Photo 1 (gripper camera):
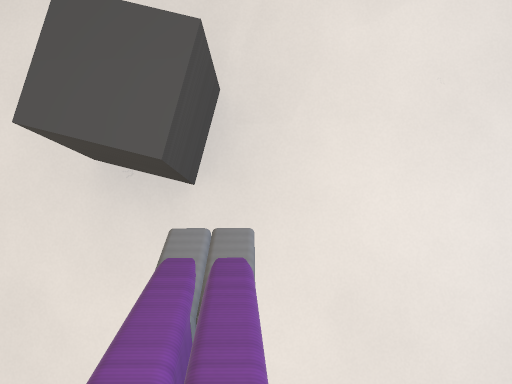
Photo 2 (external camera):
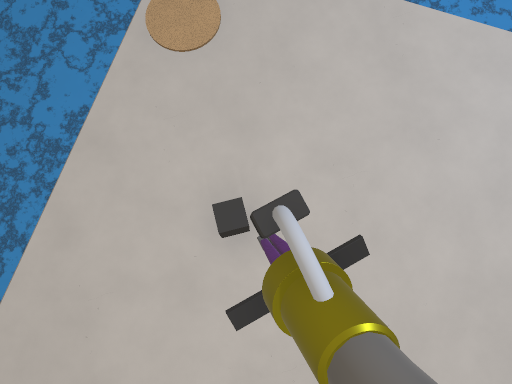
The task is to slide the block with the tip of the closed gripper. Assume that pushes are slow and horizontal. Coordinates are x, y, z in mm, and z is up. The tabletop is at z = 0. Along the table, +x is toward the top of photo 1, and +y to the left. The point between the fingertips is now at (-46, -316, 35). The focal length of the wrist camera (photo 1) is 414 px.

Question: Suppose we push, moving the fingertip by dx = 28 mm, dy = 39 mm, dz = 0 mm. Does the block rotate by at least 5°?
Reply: Yes.

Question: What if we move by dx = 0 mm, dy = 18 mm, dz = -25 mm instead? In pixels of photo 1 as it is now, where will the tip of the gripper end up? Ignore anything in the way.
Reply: (159, 254)
